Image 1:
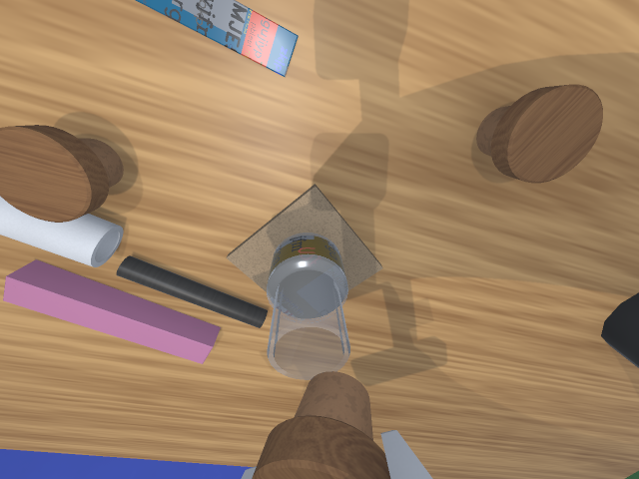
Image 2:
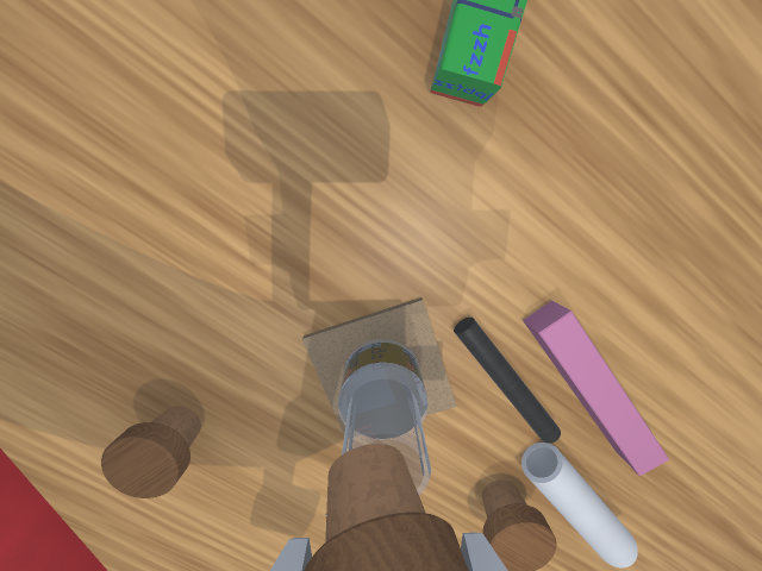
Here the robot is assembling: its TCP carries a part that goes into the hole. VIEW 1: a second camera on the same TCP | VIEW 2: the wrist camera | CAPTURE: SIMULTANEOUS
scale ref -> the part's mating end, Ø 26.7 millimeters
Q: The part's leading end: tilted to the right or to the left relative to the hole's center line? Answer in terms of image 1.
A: Right
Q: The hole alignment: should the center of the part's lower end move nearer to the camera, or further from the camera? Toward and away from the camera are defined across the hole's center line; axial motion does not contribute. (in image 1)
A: Nearer
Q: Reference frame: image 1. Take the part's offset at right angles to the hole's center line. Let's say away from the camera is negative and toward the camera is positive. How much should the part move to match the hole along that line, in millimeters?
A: +10.7 mm
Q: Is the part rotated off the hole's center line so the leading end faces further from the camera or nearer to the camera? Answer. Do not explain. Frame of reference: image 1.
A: Further
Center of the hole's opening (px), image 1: [309, 353]
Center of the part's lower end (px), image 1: [337, 396]
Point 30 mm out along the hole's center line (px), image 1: [311, 443]
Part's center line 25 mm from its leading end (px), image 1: [324, 476]
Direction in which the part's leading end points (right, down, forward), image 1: [0.21, -0.31, 0.93]
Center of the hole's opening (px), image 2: [385, 472]
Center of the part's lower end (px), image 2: [366, 469]
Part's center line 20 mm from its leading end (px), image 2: [380, 548]
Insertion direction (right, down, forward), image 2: [-0.01, -0.25, 0.97]
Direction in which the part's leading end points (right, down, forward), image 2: [-0.21, -0.46, 0.86]
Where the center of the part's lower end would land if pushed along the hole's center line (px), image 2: [367, 441]
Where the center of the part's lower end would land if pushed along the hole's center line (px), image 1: [334, 369]
